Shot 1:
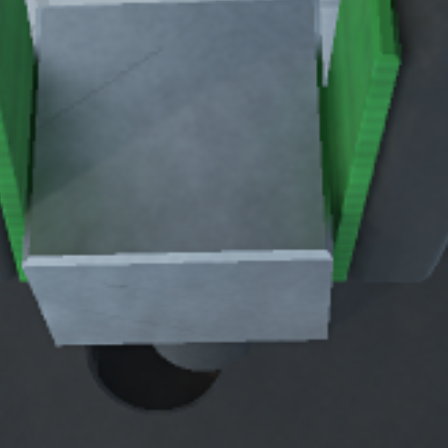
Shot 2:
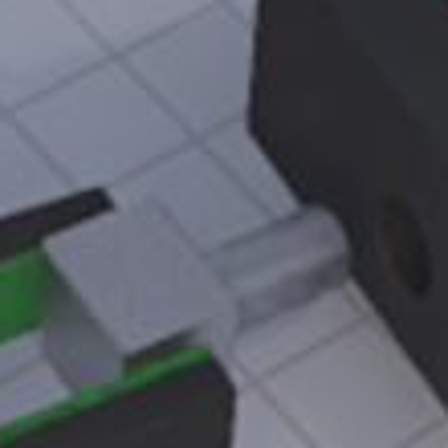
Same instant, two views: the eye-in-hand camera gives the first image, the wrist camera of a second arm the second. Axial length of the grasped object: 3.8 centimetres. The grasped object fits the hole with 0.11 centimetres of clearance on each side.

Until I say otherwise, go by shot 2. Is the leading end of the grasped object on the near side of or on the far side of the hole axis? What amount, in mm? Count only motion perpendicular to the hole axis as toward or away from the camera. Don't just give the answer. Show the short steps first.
Shot 2: tip at (327, 246), hole at (402, 248)
Shot 1: tip at (204, 313), hole at (158, 344)
Let g be the gap along the axis, d the offset away from shot 2's camera, and s the offset downward in shot 2
s ≈ -3.8 mm
In shot 2 it looks 9.2 mm out along the axis: 0.9 g + 0.43 d = 9.2
In shot 1 it looks 4.3 mm across the axis (right is positive): 0.64 d - 0.77 s = 4.3
Solving: g = 9.2 mm, d = 2.1 mm
Final answer: Far side, 2.1 mm
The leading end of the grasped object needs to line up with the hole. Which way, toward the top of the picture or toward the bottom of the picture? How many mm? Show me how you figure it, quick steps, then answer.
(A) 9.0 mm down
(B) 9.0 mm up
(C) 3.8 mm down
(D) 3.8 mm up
Tip at (327, 246), hole at (402, 248)
Gap along the axis ≈ 9.1 mm
Pushed straight in, it lands at (386, 223)
Its miss has a component of 29.8 px toward the top of the picture
Scale that way ≈ 7.84 px/mm
Offset = 29.8 / 7.84 = 3.8 mm
Final answer: C
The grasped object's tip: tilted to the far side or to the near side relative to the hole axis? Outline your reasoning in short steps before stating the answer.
Tip at (327, 246)
30 mm back along its center line: (132, 331)
If it were straight, that would be at (124, 326)
The difference has a component of 4.7 px to the near side
At about 2.43 px/mm, that's 4.7 / 2.43 = 1.9 mm
Its rear end leans asin(1.9 / 30) = 4° that way, so its tip points to the far side
Final answer: Far side
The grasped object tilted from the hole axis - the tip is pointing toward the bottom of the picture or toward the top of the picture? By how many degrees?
Up, 2 degrees
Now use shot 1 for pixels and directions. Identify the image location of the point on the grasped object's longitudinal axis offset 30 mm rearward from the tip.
(183, 172)
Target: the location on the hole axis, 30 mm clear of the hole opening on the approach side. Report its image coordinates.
(152, 208)
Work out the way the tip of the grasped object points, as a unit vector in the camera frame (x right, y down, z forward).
[0.06, 0.45, 0.89]
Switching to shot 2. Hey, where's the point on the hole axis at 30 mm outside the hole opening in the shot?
(202, 328)
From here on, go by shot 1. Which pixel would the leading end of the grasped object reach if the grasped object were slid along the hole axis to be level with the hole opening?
(203, 349)
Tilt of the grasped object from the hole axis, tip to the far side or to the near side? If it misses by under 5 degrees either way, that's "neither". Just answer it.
neither
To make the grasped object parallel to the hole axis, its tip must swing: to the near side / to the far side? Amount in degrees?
Near side, 2 degrees
